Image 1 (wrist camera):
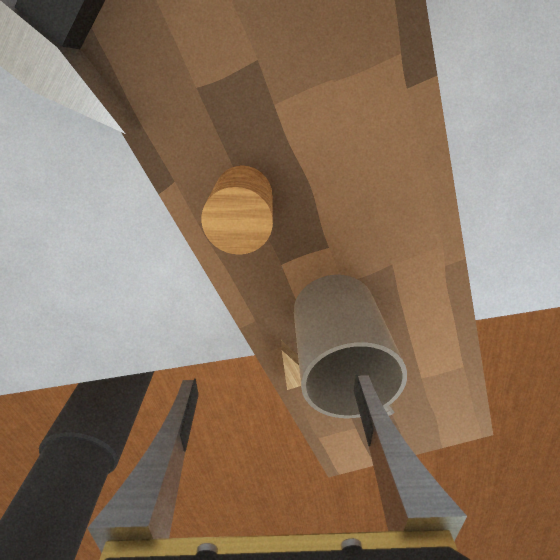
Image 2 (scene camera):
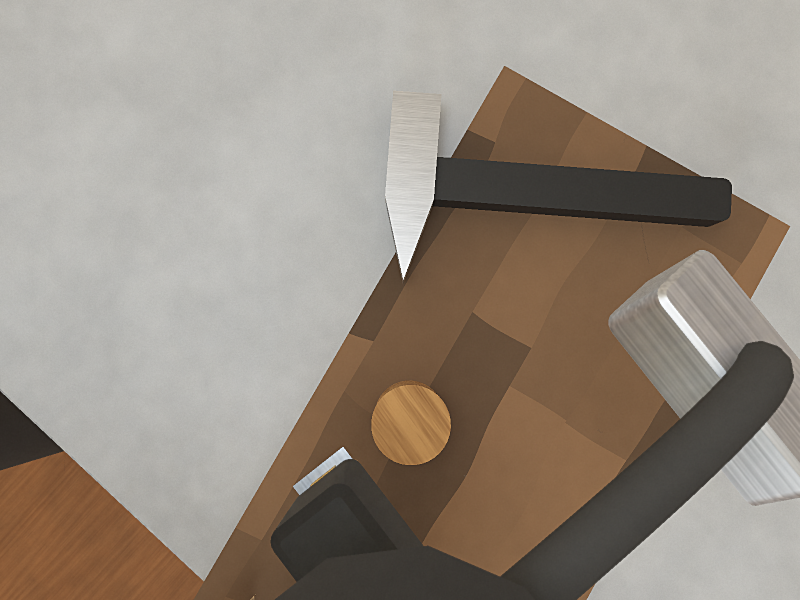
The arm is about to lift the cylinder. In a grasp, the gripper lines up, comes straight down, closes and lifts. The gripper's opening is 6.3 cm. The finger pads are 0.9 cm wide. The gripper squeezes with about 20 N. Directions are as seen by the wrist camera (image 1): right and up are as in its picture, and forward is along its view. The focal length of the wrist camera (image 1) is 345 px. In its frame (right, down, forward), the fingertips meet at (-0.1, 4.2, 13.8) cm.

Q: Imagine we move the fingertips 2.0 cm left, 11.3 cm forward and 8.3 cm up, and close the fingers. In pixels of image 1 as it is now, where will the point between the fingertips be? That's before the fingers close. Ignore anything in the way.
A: (250, 223)

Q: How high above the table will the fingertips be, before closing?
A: 3.6 cm

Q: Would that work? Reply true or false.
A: true
